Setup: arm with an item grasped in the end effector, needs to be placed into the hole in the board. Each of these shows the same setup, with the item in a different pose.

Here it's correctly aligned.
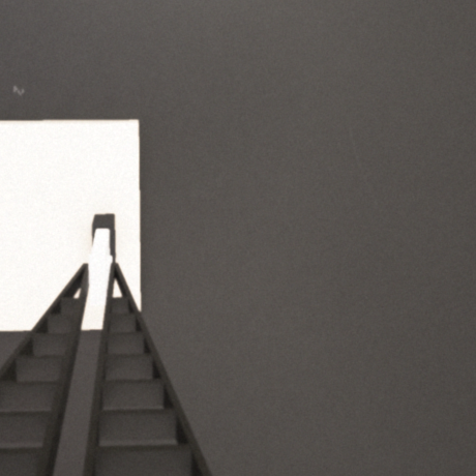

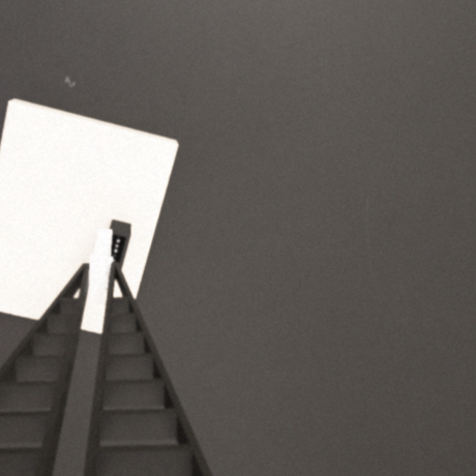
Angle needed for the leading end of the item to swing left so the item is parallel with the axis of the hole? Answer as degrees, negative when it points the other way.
+1
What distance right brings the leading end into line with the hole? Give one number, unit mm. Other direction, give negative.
+4
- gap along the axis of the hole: 2 mm

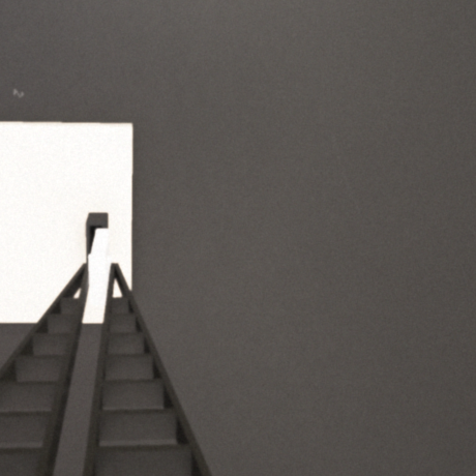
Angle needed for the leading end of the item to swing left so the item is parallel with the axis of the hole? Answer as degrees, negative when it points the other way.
0
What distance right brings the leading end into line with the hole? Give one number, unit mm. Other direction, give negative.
-3
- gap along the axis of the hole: 10 mm

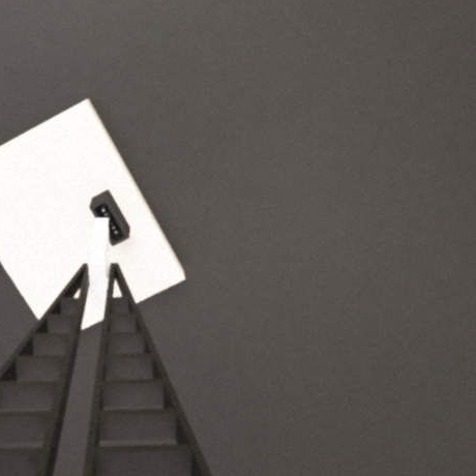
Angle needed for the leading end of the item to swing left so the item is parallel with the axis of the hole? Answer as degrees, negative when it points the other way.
-3
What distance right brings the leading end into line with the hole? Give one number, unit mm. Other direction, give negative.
+2
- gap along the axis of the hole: 12 mm
